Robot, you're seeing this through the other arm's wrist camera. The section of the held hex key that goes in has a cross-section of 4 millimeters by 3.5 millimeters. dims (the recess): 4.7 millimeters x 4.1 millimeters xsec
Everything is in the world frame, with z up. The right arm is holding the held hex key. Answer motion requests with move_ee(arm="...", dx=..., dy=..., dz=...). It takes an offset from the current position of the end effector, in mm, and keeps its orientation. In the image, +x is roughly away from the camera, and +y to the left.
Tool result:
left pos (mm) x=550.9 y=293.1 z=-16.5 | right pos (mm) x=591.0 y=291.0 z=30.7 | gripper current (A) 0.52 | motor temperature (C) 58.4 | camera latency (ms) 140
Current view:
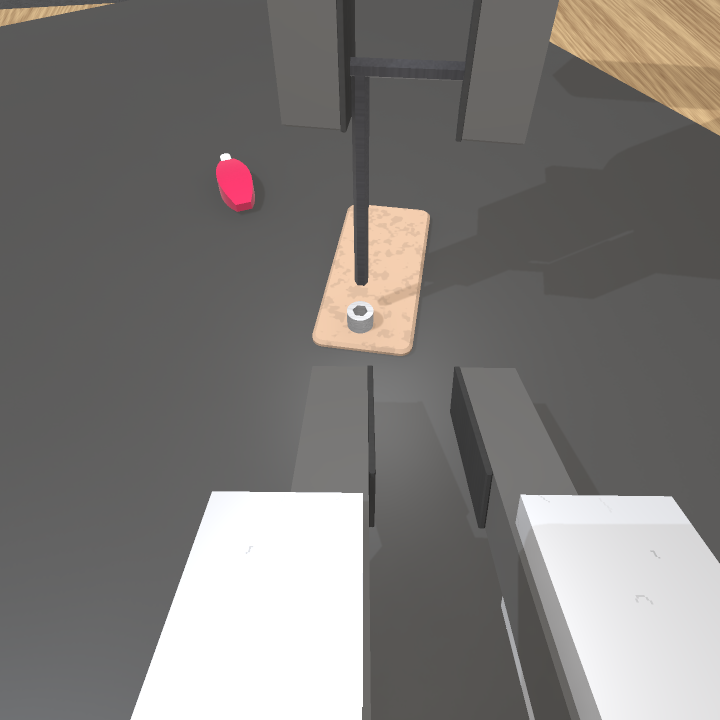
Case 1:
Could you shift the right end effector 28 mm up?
move_ee(arm="right", dx=0.0, dy=0.0, dz=28.0)
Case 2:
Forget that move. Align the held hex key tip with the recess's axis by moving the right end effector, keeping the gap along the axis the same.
move_ee(arm="right", dx=-5.6, dy=1.1, dz=0.0)
